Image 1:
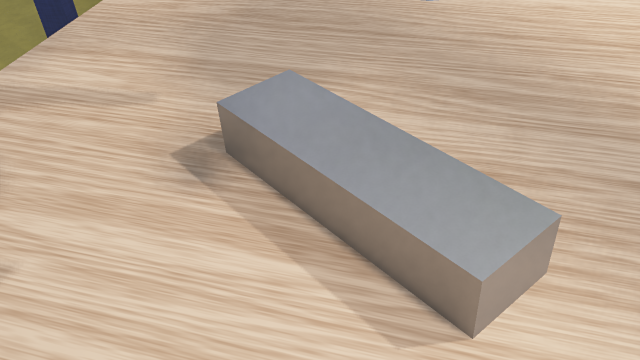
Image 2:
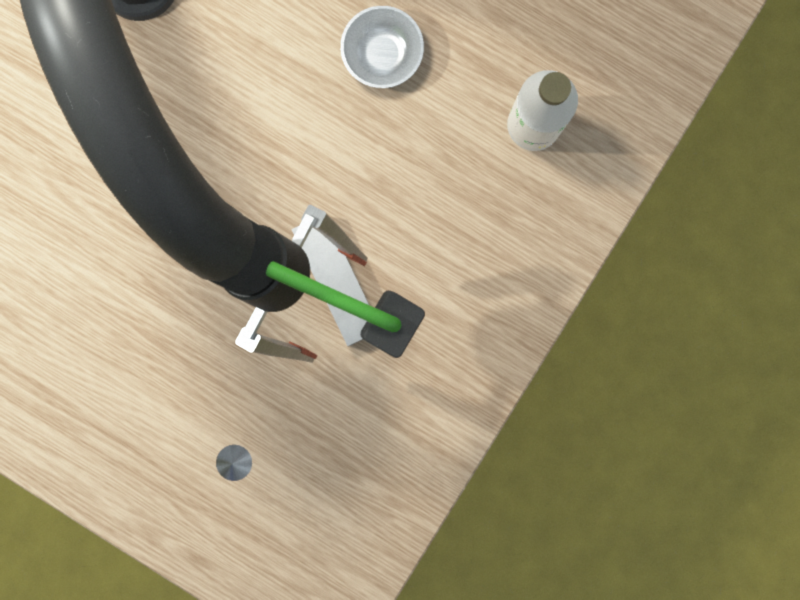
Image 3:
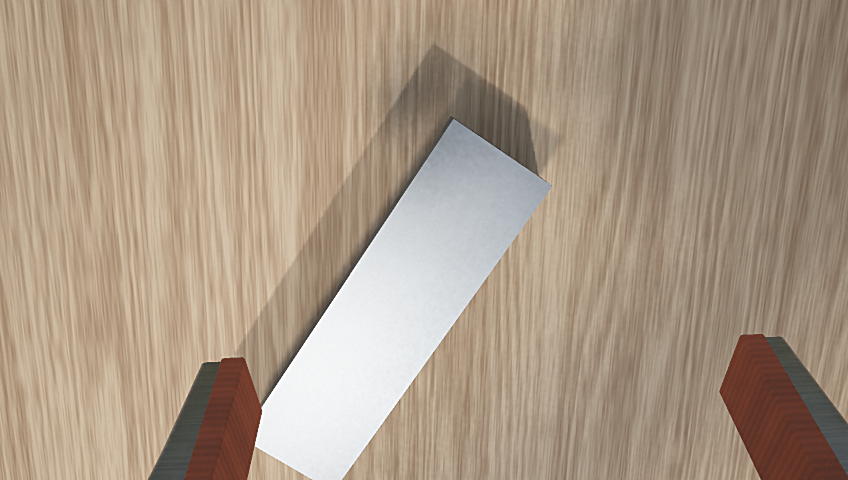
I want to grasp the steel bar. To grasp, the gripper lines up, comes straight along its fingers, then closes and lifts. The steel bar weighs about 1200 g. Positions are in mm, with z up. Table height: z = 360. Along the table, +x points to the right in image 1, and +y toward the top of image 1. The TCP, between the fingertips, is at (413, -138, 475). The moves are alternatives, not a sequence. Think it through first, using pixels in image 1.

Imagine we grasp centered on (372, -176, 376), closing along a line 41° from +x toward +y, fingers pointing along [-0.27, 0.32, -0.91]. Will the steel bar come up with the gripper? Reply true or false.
Open fingertips: (102, 254) and (325, 135)
Their height above the table: 16 mm
Way in: a finger hits the steel bar at (355, 124).
Answer: false

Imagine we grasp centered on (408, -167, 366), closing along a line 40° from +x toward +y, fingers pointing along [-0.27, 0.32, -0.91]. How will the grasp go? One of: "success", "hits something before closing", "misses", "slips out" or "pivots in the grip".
Open fingertips: (215, 252) and (408, 140)
Their height above the table: 6 mm
Way in: clear.
The fingers overlap it by 27 mm from their tips.
Width at the pads: 40 mm
Once gripped, the pads press on it head-on.
Weight: about 1200 g
Center of mass: (363, 178)
The pads can hold that.
Answer: success

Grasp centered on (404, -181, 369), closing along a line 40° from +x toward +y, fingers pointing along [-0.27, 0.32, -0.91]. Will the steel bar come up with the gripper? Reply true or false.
Open fingertips: (197, 276) and (402, 152)
Their height above the table: 9 mm
Way in: clear.
The fingers overlap it by 24 mm from their tips.
Width at the pads: 40 mm
Once gripped, the pads press on it head-on.
Weight: about 1200 g
Center of mass: (363, 178)
The pads can hold that.
Answer: true
